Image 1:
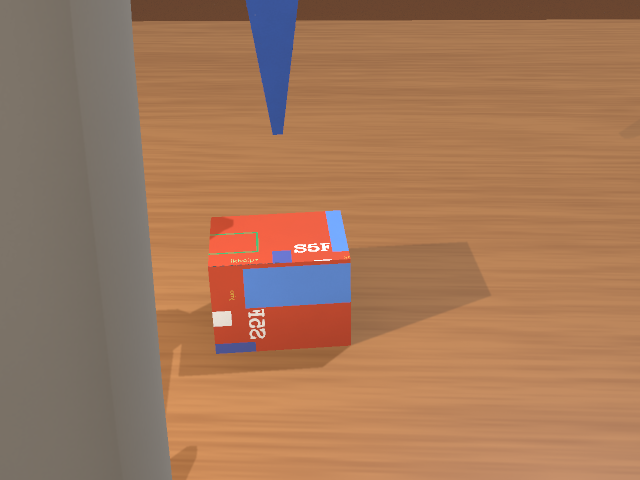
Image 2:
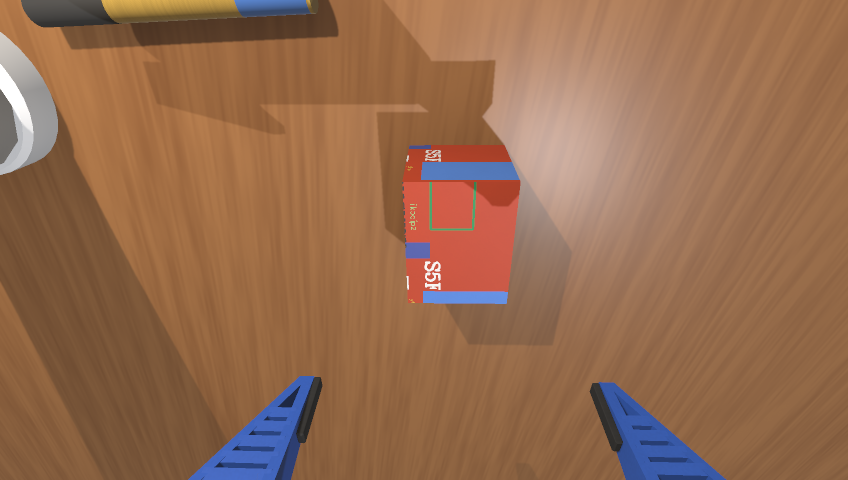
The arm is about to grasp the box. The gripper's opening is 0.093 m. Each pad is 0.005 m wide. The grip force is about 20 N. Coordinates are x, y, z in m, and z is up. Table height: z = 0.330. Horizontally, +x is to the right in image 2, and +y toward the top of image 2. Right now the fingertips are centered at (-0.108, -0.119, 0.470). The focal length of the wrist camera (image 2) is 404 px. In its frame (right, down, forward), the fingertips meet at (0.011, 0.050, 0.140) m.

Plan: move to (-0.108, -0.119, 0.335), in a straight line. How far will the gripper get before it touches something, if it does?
All the way

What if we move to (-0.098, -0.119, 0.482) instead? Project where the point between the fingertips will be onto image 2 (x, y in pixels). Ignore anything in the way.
(486, 414)

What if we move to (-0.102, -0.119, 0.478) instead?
(474, 402)

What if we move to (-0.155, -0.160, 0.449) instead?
(344, 403)

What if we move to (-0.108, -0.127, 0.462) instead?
(453, 379)
